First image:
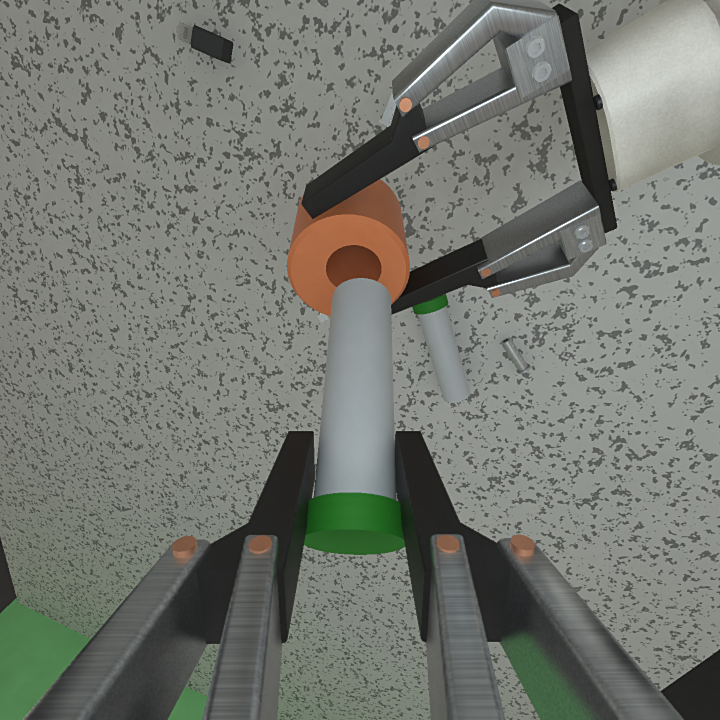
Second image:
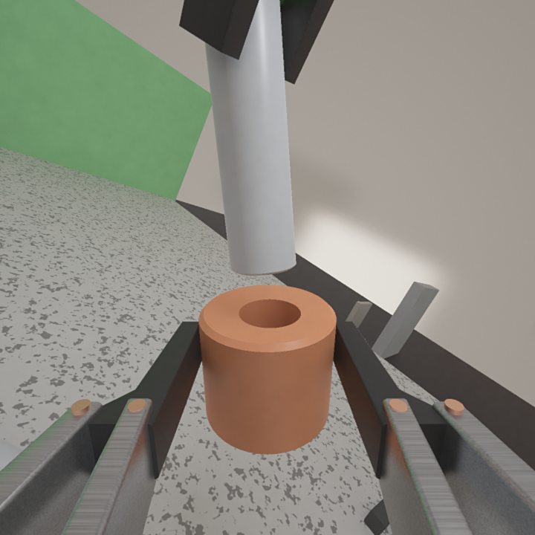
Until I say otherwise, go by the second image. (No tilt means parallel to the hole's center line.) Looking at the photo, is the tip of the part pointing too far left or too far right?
It's pointing too far right.
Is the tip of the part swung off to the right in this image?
Yes.
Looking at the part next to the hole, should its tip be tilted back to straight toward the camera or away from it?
Its tip should be tilted back away from the camera.
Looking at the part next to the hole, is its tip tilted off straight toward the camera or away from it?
Its tip is tilted off toward the camera.
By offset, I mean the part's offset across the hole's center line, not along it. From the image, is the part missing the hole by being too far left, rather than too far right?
Yes
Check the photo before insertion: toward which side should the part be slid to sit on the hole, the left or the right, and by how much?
The right, 3 mm
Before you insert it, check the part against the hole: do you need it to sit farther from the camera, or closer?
Farther
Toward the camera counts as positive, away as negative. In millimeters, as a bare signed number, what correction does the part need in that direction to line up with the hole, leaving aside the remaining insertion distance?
-3
